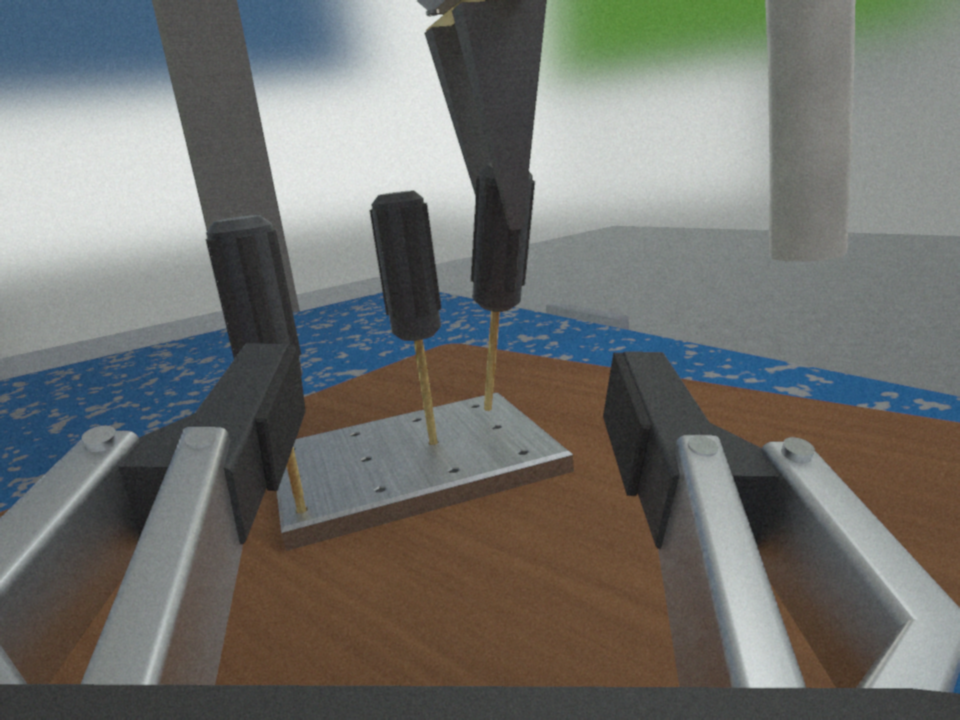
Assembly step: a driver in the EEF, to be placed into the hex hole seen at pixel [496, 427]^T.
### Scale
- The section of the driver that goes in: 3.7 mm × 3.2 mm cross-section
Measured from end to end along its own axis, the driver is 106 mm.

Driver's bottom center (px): (487, 409)
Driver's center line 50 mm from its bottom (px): (495, 306)
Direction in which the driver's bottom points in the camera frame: [-0.06, 0.87, 0.49]
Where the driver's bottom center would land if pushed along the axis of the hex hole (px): (488, 418)
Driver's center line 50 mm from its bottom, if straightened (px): (474, 299)
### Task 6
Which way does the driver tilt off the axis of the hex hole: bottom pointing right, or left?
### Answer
Left
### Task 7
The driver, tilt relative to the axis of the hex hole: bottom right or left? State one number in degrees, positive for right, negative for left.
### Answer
-10
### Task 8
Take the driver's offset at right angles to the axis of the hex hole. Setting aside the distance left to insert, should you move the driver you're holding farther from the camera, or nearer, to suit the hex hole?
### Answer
Nearer
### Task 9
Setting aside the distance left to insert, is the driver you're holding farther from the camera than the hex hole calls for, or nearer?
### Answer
Farther
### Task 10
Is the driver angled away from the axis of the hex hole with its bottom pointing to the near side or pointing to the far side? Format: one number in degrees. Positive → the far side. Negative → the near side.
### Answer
12
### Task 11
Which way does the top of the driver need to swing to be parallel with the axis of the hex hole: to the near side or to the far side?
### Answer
Far side
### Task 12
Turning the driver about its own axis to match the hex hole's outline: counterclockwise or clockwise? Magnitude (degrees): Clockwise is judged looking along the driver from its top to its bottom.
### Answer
Can't tell exactly from this view: probably between 49° clockwise and 7° counterclockwise. I'd look again from closer, or from another side.
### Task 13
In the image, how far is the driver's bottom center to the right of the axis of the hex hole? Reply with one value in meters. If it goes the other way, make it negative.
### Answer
-0.003
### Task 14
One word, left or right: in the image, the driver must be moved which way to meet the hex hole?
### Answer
right
